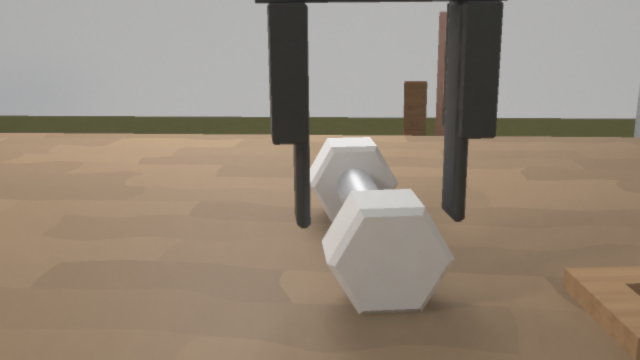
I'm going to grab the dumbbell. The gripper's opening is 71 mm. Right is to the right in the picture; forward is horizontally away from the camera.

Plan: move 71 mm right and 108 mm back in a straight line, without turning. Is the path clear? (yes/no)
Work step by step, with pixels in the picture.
Path of the gripper's tip: [378, 219] to [606, 311]
Height above the table: 34 mm to 34 mm
After 24 mm, a finger hits the dumbbell at [338, 236].
Answer: no
